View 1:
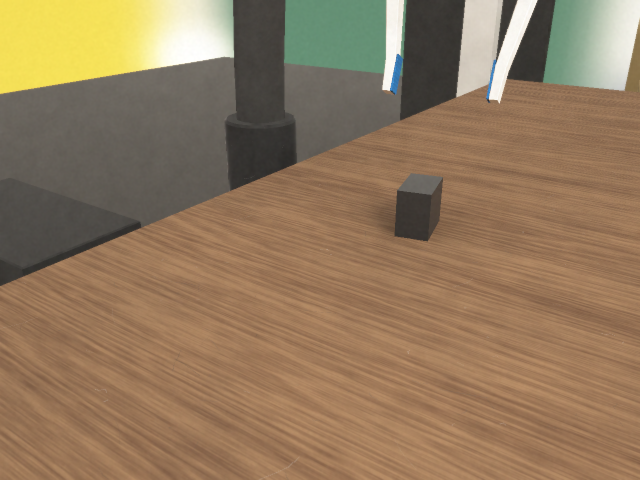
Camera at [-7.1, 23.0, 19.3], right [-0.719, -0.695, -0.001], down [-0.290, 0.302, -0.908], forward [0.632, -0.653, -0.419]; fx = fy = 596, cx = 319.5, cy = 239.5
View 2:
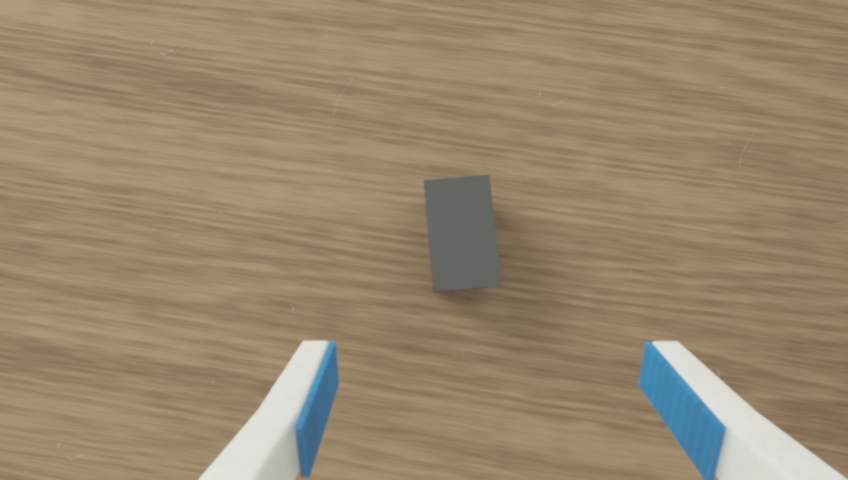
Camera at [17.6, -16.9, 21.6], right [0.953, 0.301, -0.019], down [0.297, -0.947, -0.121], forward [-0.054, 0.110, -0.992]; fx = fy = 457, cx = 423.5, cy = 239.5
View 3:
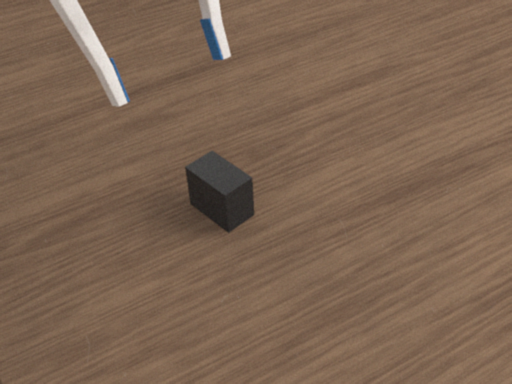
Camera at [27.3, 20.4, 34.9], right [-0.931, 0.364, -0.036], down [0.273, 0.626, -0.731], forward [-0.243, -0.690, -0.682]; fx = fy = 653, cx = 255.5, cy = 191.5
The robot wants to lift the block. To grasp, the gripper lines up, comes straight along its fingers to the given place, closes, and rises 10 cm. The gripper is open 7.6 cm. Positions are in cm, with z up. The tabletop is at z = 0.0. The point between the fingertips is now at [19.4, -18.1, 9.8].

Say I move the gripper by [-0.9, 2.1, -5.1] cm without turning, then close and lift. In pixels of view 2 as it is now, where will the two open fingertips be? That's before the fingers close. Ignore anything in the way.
[361, 280] and [569, 280]

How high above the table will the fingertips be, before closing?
4.7 cm

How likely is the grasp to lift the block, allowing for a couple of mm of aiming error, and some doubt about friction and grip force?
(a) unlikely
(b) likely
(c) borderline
a

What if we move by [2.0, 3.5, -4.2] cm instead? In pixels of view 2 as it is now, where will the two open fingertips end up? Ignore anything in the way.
[449, 265] and [668, 264]

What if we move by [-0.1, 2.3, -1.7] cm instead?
[371, 278] and [630, 278]
